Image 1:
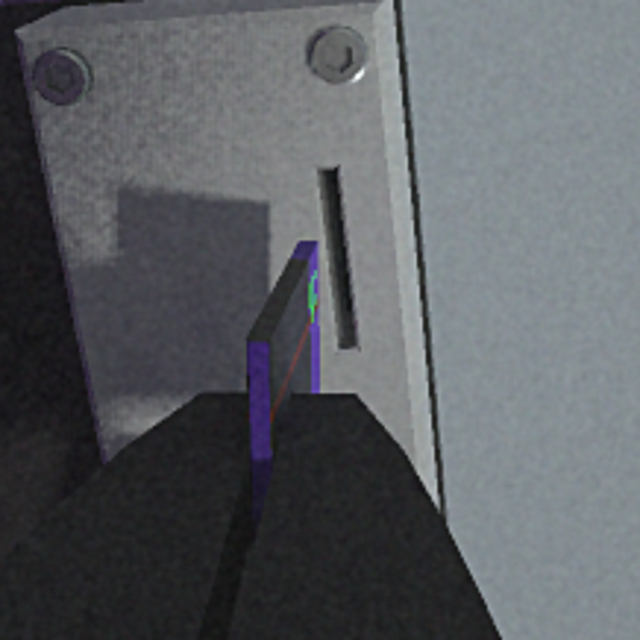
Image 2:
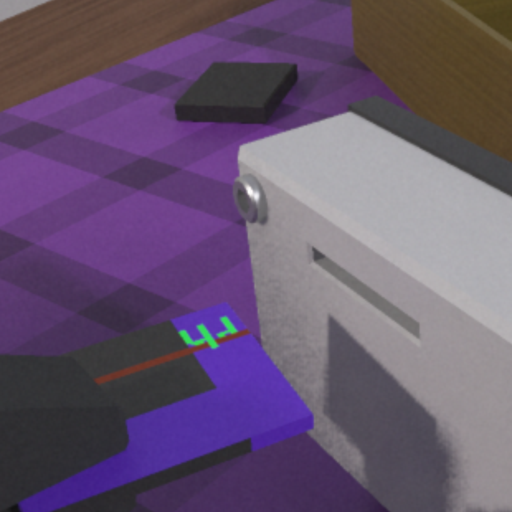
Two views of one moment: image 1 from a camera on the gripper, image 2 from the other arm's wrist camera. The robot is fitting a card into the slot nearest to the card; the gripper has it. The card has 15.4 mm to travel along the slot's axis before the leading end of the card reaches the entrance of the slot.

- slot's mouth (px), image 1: [337, 262]
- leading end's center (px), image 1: [310, 342]
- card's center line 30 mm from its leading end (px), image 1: [265, 461]
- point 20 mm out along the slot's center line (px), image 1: [319, 330]
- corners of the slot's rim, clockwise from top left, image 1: [316, 170], [336, 169], [356, 349], [338, 351]
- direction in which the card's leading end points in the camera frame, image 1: [0.03, -0.25, 0.97]
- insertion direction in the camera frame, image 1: [0.02, -0.33, 0.94]
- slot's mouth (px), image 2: [360, 291]
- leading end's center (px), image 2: [268, 361]
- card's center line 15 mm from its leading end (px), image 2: [147, 402]
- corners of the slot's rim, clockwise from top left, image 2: [308, 246], [417, 325], [417, 342], [310, 262]
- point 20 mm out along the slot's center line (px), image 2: [217, 348]
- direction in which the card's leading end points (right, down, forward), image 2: [0.88, -0.31, 0.36]
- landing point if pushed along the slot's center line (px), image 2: [376, 316]
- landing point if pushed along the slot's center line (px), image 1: [325, 289]
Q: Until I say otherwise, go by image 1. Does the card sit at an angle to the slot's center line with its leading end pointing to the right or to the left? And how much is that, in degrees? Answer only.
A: right, 2°
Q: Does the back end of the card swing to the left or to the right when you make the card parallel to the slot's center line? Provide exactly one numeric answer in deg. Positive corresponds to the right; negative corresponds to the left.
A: 2
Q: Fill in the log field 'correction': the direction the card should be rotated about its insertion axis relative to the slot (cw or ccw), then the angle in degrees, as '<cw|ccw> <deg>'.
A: ccw 5
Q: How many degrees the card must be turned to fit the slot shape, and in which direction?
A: 5° counterclockwise
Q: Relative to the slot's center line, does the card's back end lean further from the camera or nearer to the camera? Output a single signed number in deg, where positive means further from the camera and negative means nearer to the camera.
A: -5
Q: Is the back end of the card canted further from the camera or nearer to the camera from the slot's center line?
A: nearer
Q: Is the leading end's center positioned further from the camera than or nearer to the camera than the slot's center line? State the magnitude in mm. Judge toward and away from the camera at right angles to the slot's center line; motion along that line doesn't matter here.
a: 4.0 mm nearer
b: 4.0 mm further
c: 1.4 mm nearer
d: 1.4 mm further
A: b
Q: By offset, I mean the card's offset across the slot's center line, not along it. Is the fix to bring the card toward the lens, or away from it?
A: Toward the lens, 4.0 mm.
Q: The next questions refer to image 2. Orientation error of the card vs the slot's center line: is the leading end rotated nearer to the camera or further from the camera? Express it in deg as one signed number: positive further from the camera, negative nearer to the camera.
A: -4
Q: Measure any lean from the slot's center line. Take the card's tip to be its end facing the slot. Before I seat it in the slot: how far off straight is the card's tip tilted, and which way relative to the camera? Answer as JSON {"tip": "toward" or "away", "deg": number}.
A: {"tip": "toward", "deg": 4}
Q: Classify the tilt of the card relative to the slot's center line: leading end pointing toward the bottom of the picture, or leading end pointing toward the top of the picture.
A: down
